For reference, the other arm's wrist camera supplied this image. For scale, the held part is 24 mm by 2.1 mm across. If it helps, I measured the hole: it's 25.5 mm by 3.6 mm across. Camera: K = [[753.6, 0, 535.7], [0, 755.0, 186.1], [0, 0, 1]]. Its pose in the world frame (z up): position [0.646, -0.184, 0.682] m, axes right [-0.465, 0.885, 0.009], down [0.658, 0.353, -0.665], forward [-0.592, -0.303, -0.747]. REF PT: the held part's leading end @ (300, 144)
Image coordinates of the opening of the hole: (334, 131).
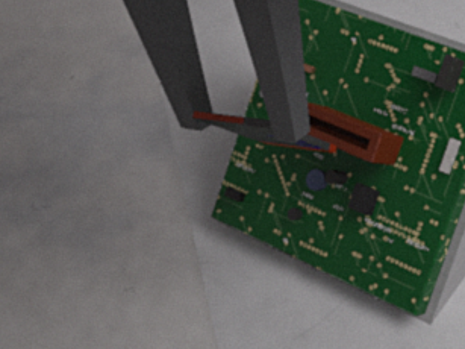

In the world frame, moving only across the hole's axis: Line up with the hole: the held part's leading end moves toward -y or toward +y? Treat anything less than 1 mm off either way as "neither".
+y
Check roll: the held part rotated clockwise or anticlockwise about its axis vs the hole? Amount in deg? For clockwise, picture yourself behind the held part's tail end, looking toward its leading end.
anticlockwise, 13°
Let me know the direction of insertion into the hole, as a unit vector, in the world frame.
[-0.69, 0.00, -0.73]
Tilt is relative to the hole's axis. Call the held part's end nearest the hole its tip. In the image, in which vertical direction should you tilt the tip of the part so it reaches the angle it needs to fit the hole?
Up
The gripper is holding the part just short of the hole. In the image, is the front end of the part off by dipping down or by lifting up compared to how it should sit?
down
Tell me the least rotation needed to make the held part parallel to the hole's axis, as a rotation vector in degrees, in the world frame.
[0, 8, 0]
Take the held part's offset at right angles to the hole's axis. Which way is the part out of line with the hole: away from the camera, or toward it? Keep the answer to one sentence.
It is out of line away from the camera.
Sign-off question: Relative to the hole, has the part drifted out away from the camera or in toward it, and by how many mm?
Out away from the camera, 4 mm
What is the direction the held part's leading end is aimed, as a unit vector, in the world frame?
[-0.58, -0.01, -0.81]
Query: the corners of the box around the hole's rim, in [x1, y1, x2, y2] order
[300, 112, 370, 150]
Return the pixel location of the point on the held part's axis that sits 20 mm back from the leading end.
(259, 129)
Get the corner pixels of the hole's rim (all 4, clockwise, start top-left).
(303, 112), (370, 139), (366, 150), (300, 122)
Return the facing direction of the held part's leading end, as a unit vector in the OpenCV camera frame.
[0.25, 0.15, 0.96]
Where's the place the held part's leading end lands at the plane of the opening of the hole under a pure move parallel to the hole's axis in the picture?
(320, 147)
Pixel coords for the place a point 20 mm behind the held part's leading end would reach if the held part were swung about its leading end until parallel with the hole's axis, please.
(255, 138)
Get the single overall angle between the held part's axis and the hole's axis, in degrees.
8°
